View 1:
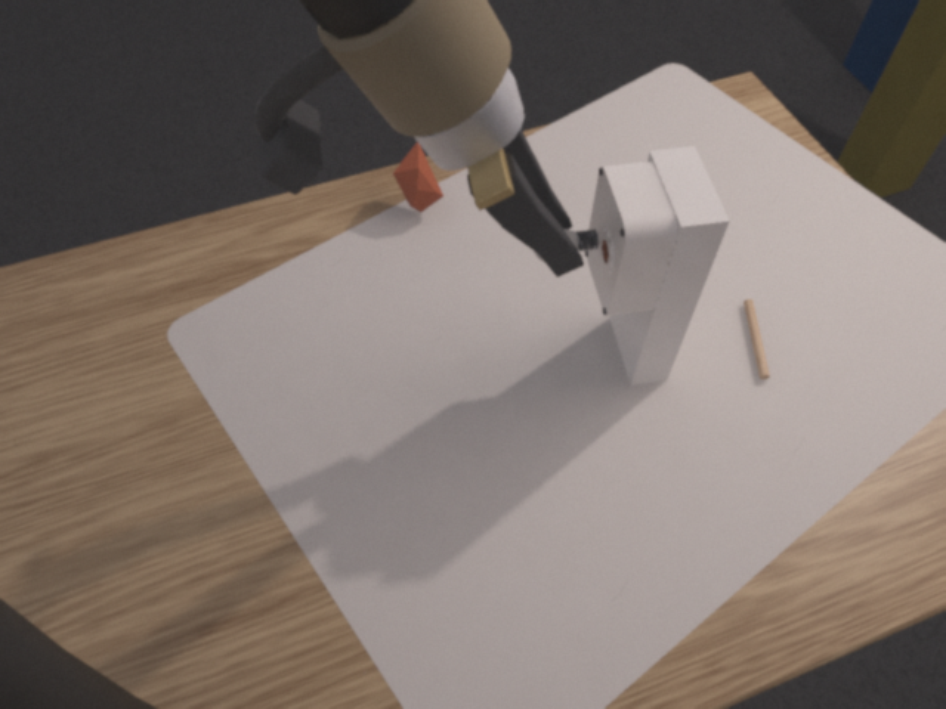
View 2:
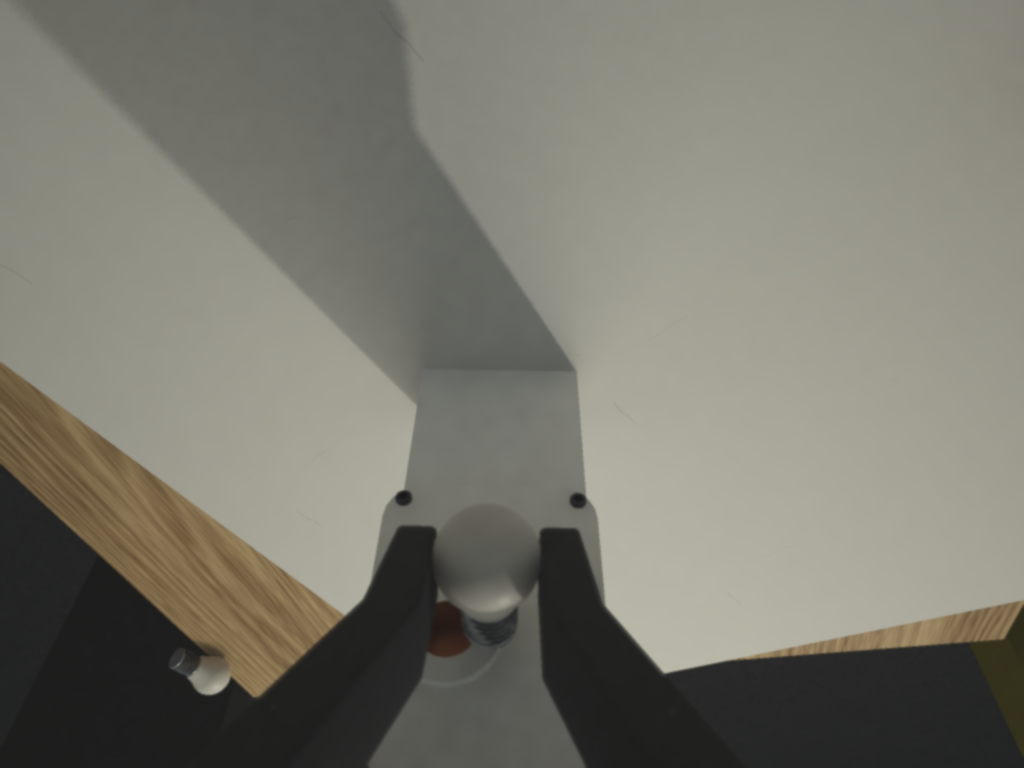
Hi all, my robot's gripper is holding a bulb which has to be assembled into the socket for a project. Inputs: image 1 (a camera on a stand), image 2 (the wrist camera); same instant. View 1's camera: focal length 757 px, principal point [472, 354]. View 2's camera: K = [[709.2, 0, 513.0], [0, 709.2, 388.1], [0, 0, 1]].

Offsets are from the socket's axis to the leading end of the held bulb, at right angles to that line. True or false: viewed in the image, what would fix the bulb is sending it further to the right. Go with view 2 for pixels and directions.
False
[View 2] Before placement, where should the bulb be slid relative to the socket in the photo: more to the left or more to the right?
It should be slid more to the left.
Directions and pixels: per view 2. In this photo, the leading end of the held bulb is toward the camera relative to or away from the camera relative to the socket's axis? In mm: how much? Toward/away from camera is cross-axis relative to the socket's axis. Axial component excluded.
1.8 mm toward
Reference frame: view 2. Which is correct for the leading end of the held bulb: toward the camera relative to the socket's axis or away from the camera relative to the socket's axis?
Toward
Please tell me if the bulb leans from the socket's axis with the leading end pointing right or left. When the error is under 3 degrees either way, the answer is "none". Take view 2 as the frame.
none
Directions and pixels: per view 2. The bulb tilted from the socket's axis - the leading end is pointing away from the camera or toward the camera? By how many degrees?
0 degrees
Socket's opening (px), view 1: [605, 251]
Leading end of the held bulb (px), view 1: [596, 239]
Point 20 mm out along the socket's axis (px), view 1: [574, 255]
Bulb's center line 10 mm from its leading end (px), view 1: [581, 241]
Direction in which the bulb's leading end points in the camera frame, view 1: [0.99, -0.14, 0.08]
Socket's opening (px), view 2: [447, 628]
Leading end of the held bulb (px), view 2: [490, 624]
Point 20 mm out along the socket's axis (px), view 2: [442, 586]
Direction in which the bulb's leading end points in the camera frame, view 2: [0.00, 0.72, 0.69]
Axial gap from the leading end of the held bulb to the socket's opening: 3.1 mm
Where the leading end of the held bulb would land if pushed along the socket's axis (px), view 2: [490, 630]
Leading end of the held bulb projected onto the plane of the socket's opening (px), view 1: [601, 238]
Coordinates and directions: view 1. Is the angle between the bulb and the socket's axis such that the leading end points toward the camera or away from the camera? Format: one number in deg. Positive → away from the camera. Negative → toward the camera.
0
